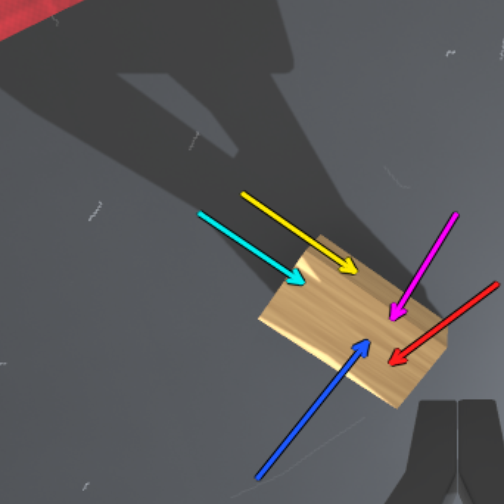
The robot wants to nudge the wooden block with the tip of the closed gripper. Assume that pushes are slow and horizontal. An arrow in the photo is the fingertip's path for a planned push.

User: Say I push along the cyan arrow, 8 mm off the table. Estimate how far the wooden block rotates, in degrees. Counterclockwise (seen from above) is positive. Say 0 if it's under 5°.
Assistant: 0
